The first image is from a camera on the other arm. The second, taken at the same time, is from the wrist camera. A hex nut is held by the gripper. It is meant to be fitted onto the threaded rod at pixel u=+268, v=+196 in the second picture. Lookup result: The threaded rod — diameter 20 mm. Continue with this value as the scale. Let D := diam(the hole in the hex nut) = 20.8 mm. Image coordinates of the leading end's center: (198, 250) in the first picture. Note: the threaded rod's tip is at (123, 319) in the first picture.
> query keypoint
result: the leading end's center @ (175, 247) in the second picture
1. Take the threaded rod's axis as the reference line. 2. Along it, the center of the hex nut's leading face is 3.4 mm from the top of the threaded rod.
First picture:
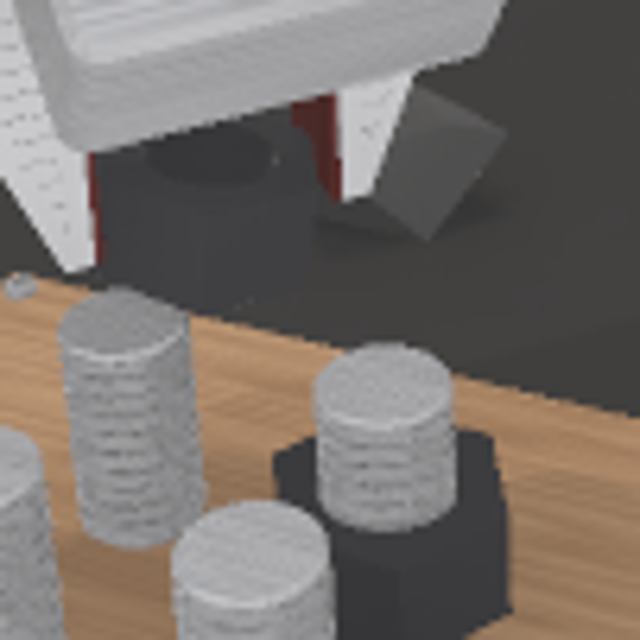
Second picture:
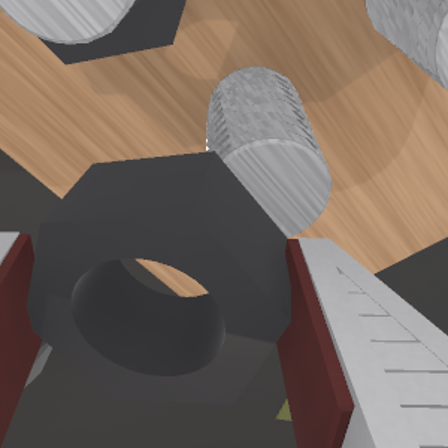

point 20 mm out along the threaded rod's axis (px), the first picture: (110, 200)
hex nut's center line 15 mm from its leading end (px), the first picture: (207, 164)
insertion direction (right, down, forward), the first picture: [0.04, 0.93, 0.36]
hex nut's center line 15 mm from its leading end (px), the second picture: (150, 312)
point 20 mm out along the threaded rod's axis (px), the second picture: (286, 287)
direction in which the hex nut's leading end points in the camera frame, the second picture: [0.18, -0.53, 0.83]
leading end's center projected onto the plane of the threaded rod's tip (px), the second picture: (176, 234)
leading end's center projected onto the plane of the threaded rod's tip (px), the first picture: (200, 269)
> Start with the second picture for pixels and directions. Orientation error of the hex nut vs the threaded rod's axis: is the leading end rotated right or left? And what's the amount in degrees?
right, 9 degrees
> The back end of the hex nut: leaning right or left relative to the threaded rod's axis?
left
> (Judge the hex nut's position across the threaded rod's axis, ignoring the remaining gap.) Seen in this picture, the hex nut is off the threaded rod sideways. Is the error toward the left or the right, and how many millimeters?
Toward the left, 15.2 mm
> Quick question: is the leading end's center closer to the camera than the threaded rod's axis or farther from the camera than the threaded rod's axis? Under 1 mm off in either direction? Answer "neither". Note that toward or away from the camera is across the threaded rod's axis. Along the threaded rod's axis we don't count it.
farther
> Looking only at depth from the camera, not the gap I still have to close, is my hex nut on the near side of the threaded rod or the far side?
It's on the far side.
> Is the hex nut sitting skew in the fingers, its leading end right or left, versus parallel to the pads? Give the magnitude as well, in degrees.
right, 10 degrees
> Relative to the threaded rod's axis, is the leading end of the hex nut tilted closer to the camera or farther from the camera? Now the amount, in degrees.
farther, 5 degrees
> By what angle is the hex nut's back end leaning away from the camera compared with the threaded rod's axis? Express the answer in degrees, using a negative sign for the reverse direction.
-5
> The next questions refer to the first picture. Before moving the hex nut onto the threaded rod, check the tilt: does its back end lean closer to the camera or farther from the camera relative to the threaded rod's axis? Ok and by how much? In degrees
closer, 2 degrees
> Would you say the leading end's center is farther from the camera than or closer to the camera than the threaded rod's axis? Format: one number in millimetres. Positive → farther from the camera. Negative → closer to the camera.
11.4
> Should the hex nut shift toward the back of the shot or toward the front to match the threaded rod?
Toward the front
